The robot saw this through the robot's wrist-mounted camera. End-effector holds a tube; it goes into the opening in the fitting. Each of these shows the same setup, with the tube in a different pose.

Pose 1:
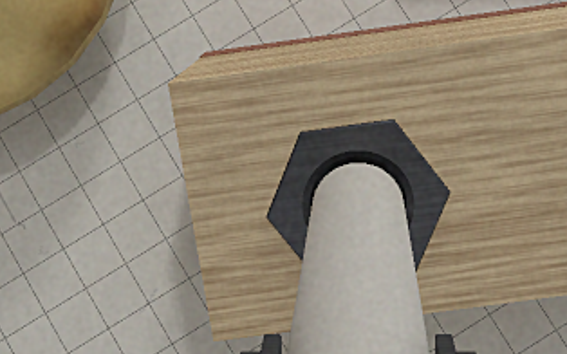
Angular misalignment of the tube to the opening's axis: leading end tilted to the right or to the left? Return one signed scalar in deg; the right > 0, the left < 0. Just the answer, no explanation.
0
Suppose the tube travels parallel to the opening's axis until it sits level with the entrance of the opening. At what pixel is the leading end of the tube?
(358, 205)

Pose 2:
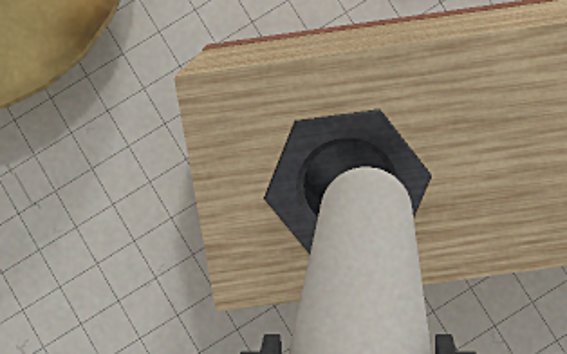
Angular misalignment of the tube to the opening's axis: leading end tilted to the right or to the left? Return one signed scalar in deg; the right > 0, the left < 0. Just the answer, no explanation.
1
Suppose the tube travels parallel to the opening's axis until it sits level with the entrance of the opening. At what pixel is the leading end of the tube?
(365, 183)

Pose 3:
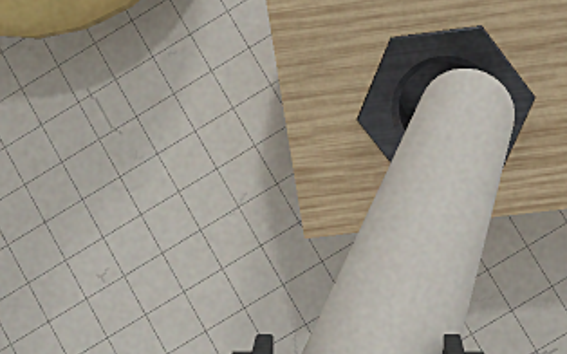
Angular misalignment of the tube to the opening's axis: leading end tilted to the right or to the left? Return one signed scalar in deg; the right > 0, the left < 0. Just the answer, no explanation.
9
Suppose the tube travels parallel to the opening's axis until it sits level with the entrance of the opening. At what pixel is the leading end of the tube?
(463, 94)

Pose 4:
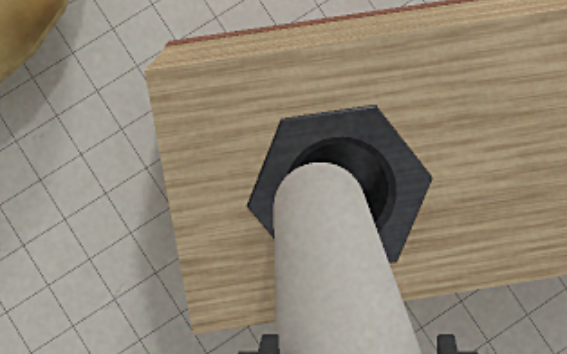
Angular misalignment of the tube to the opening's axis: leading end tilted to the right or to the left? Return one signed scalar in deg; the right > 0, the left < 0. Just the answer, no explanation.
0
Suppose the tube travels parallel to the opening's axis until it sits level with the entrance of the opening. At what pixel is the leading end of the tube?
(319, 207)
